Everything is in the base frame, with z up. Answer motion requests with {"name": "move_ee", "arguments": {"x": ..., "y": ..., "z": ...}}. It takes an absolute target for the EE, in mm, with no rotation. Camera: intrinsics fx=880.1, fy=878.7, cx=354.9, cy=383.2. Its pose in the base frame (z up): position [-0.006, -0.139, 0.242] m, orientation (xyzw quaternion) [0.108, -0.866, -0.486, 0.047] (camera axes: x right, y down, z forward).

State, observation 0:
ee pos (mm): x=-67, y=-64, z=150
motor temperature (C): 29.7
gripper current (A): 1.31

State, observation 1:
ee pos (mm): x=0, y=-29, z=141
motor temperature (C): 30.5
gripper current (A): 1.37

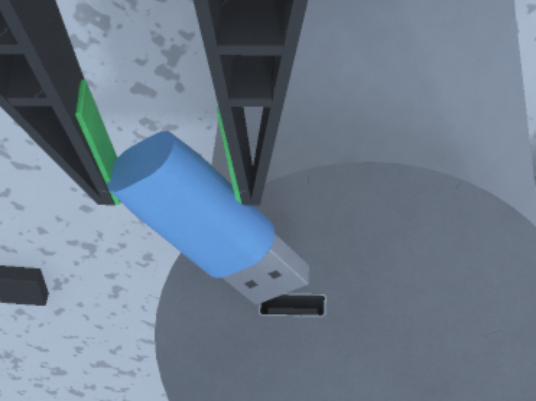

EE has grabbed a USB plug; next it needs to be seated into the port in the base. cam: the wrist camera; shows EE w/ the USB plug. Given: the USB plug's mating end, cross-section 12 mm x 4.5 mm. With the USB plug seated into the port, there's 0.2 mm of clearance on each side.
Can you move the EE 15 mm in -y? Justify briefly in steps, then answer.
Now at x=0, y=-29, z=141
Move by x=0, y=-15, z=0
x: 0 + 0 = 0
y: -29 - 15 = -44
z: 141 + 0 = 141
So: {"name": "move_ee", "arguments": {"x": 0, "y": -44, "z": 141}}
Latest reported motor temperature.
30.5 C
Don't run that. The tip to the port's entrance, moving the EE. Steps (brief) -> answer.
Now at x=0, y=-29, z=141
Move by x=-3, y=10, z=-3
x: 0 - 3 = -3
y: -29 + 10 = -19
z: 141 - 3 = 138
So: {"name": "move_ee", "arguments": {"x": -3, "y": -19, "z": 138}}
